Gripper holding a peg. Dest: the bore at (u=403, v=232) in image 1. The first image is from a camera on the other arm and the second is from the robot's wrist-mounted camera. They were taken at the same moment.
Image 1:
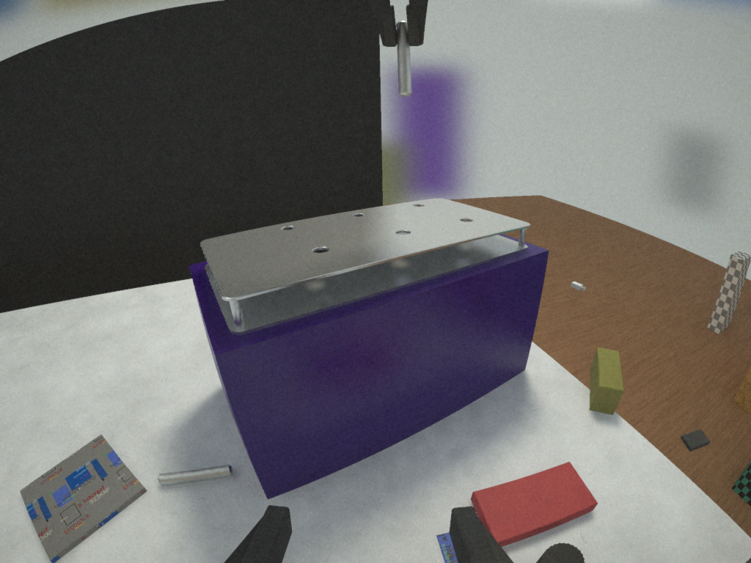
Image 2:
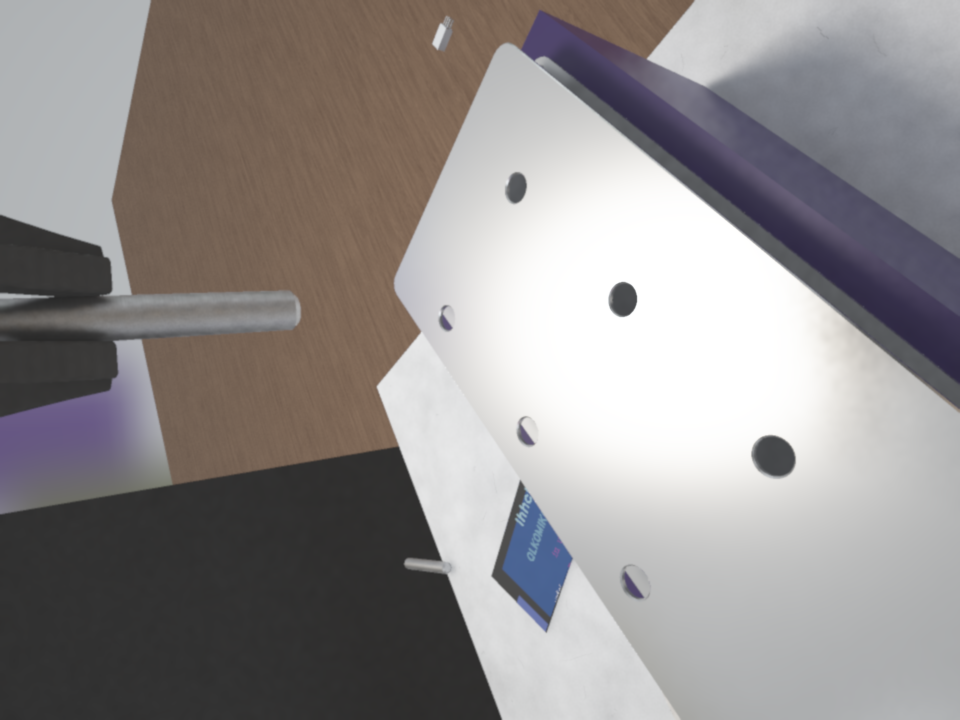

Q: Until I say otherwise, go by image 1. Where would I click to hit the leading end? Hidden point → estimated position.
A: (405, 95)
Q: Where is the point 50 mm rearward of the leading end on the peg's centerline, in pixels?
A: (402, 28)
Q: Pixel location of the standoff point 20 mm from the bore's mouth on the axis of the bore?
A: (403, 202)
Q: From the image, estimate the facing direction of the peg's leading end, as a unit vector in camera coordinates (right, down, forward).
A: [0.03, 0.96, 0.29]
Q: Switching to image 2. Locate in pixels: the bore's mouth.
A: (622, 299)
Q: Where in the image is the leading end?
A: (296, 309)
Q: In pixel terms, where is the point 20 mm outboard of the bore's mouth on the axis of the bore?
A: (577, 298)
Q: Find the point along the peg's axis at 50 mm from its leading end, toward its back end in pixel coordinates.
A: (15, 322)
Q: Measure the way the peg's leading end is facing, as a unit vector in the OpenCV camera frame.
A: [0.83, -0.09, 0.55]
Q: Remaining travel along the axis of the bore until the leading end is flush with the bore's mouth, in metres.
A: 0.0902 m
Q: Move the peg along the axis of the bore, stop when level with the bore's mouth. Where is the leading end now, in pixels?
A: (566, 310)
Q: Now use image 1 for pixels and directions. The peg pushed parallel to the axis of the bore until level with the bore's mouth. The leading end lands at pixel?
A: (405, 223)
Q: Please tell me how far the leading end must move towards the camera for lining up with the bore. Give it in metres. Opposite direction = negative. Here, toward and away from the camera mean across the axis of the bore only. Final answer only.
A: 0.0216
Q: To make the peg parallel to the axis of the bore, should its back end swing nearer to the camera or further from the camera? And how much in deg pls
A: Nearer, 8°
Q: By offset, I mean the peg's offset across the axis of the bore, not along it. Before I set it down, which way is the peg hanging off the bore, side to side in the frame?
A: Right
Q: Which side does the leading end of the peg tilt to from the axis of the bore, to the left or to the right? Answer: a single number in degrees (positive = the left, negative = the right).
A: -1
